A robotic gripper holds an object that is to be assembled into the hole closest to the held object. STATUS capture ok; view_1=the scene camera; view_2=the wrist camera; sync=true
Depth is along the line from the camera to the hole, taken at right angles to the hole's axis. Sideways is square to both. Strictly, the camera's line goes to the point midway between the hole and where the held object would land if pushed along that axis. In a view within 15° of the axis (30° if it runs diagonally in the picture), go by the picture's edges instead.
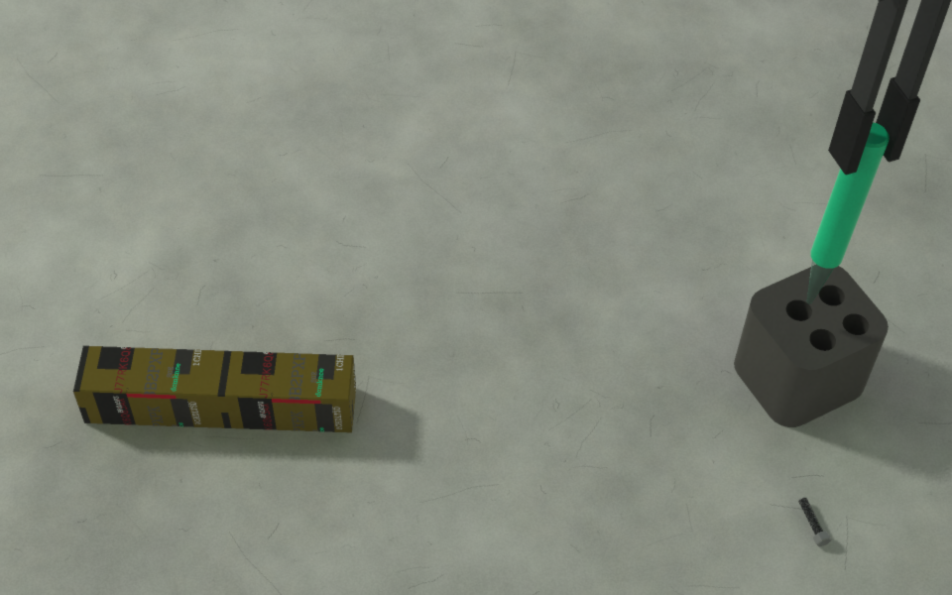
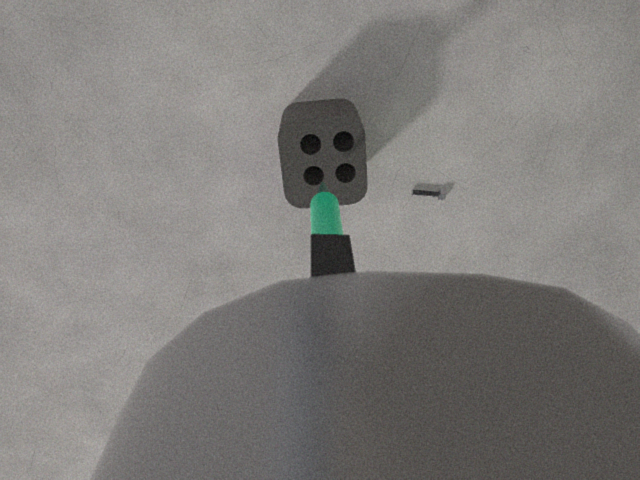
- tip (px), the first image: [809, 302]
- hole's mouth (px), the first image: [799, 310]
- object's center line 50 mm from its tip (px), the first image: [837, 226]
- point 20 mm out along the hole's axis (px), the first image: [808, 282]
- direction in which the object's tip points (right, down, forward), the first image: [-0.05, 0.60, 0.80]
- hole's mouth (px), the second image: [313, 175]
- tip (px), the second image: [322, 184]
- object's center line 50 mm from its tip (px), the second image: [325, 220]
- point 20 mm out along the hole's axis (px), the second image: [313, 188]
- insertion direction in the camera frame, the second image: [-0.02, -0.43, 0.90]
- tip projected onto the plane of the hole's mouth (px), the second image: [322, 176]
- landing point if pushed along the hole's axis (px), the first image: [803, 318]
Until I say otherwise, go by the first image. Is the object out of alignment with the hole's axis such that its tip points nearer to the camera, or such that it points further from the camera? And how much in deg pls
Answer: nearer, 1 degree
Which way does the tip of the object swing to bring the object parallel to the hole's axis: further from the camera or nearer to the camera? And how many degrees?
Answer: further, 1 degree
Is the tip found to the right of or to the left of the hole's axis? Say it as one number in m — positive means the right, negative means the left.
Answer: 0.0030
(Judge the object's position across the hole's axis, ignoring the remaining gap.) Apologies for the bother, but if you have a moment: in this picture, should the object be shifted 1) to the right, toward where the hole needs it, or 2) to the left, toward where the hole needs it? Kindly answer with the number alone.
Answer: 2
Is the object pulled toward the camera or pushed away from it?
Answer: pulled
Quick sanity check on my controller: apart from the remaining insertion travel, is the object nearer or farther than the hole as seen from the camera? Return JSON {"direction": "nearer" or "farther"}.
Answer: {"direction": "nearer"}
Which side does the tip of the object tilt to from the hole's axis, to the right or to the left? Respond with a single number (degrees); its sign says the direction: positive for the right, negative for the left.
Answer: -1
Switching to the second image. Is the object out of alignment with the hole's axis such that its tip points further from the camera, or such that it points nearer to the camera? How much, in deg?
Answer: further, 2 degrees
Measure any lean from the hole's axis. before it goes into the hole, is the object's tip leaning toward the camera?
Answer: no
